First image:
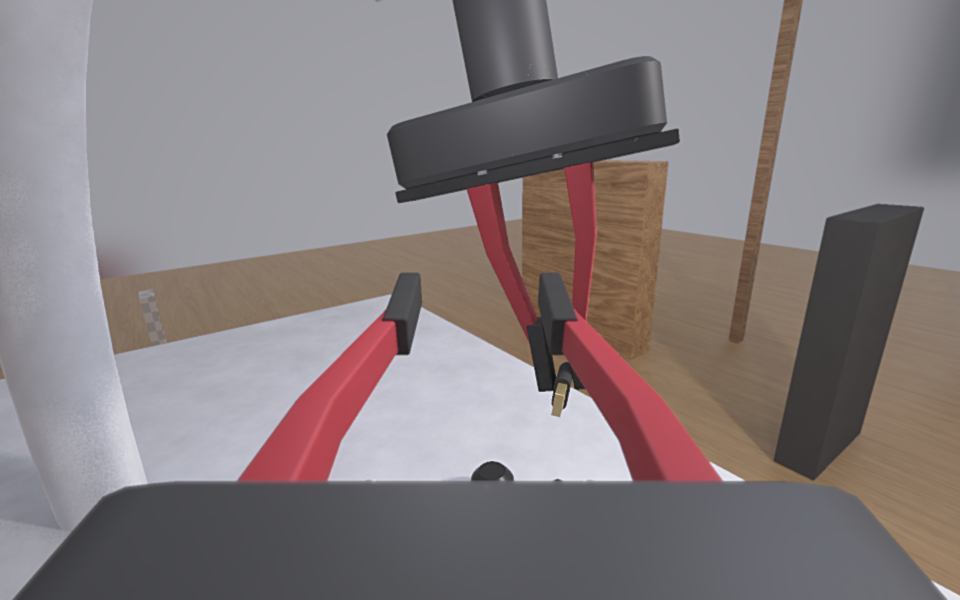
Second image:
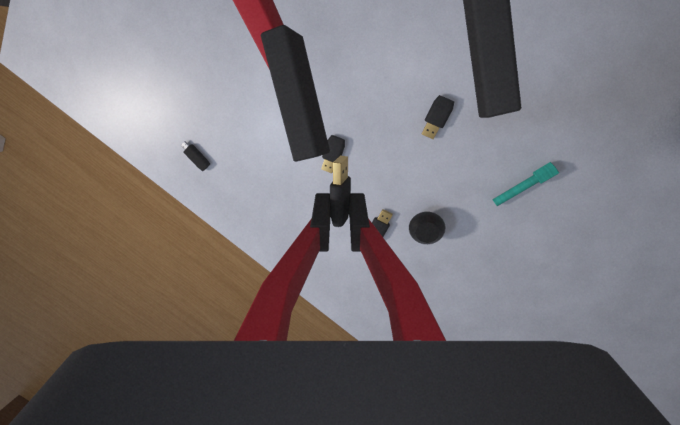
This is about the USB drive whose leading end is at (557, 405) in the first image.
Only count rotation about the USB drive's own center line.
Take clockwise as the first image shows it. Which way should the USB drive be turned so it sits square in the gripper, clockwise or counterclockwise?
Counterclockwise

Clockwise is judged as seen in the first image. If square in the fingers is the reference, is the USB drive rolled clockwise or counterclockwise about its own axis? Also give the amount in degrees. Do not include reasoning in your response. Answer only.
Clockwise, 19°

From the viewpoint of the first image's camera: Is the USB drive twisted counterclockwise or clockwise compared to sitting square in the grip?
Clockwise

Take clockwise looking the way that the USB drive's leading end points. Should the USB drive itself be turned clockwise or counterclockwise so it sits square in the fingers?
Clockwise
